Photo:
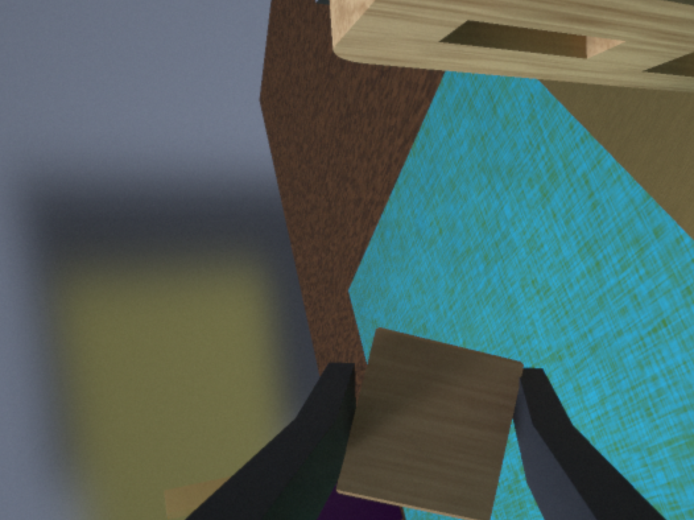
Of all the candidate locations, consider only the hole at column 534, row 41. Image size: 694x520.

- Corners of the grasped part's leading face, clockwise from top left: (379, 327), (520, 361), (511, 362), (379, 330)

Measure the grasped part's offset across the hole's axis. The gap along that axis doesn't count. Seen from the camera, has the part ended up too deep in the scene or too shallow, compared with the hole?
Too deep

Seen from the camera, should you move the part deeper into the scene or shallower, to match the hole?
Shallower
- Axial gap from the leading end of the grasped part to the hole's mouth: 66.6 mm
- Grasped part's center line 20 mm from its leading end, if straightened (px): (452, 421)
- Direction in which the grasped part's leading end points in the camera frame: [0.23, -0.97, 0.11]
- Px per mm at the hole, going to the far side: 1.6

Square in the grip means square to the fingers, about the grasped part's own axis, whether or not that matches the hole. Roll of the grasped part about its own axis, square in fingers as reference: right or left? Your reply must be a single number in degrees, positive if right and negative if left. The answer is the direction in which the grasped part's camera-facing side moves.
6.1

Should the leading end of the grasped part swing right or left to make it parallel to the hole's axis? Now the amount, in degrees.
14.7° left
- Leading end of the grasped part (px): (448, 345)
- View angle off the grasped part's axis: 85.5°
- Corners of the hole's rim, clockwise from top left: (438, 42), (467, 19), (626, 41), (586, 58)
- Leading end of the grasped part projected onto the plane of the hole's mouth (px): (434, 70)

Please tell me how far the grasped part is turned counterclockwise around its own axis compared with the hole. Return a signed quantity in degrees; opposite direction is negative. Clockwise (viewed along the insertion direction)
20.5
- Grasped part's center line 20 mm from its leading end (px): (430, 423)
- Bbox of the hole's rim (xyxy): [438, 19, 626, 58]

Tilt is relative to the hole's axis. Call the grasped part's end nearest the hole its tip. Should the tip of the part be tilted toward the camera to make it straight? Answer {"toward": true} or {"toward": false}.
{"toward": true}

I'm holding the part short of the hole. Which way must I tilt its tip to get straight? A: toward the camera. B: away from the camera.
A
